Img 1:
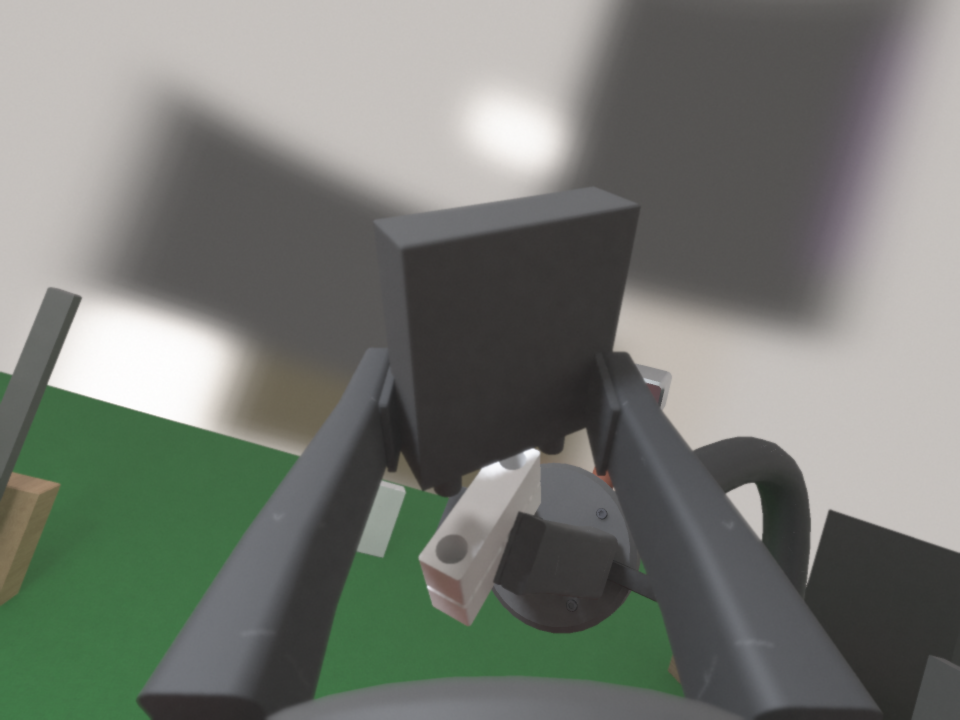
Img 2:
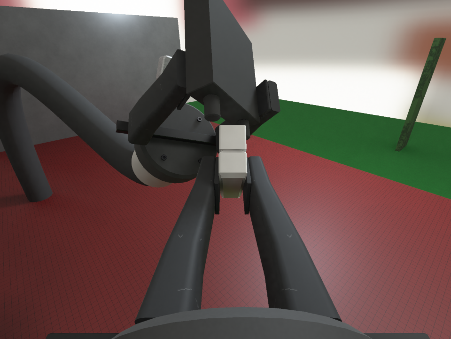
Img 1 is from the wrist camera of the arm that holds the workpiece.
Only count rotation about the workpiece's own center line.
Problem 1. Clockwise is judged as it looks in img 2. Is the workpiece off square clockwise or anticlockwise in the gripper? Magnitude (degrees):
Clockwise, 29°
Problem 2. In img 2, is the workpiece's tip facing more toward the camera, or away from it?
Toward
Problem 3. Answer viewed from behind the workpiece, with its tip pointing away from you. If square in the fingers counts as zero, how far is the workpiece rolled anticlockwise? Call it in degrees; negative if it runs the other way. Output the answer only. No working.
29
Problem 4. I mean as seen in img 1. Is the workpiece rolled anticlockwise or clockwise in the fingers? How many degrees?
Anticlockwise, 29°
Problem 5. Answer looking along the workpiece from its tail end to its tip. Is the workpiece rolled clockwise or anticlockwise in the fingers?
Anticlockwise
